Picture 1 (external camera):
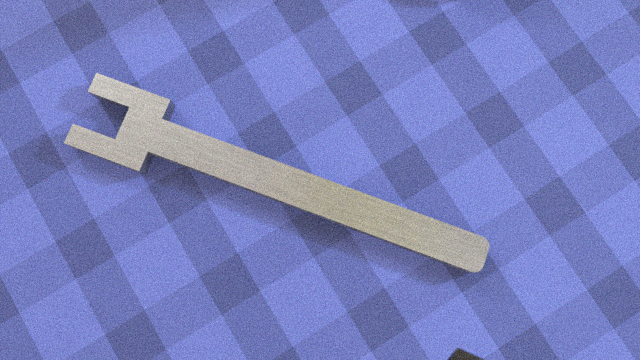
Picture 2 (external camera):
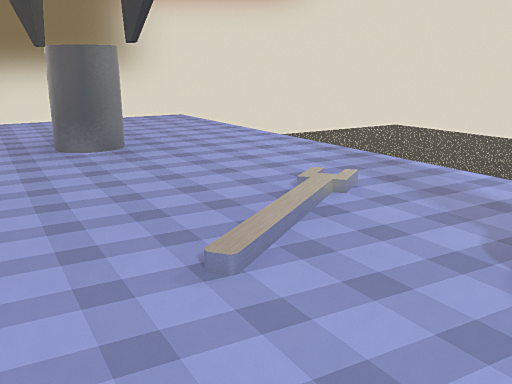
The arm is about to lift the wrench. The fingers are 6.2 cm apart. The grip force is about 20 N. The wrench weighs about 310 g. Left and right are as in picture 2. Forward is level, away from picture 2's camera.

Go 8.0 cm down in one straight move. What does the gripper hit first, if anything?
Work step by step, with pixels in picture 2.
Path of the gripper's tip: (83, 45) to (96, 192)
Height above the table: 10.1 cm to 2.2 cm
Nothing is in the way.
Answer: Nothing
